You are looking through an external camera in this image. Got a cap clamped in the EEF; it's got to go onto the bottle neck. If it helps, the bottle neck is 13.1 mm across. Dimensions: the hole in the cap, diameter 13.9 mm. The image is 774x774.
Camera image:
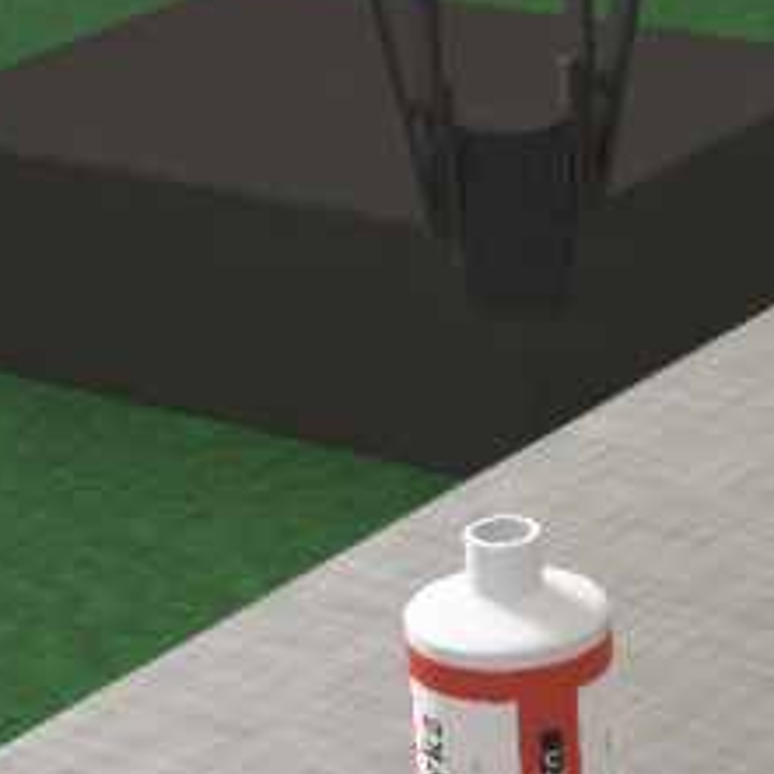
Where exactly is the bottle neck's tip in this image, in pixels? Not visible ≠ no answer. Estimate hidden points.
(502, 530)
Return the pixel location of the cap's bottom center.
(518, 299)
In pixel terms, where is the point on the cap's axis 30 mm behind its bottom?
(508, 127)
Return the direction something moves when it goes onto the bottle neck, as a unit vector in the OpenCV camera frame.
[0.07, 0.93, 0.37]
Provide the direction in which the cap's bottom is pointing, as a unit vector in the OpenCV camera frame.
[0.07, 0.93, 0.37]
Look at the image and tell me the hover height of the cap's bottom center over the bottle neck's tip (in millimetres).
40.8 mm
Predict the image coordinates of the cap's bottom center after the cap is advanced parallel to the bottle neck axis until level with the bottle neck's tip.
(531, 524)
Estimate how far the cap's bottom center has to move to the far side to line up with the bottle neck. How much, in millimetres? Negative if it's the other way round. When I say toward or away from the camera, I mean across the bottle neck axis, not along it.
-1.8
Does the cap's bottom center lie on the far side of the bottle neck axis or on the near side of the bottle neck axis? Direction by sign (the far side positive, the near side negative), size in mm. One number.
1.8
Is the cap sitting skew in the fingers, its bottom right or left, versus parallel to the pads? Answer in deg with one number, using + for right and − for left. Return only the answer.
0.0
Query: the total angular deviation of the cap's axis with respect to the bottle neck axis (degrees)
0.0°
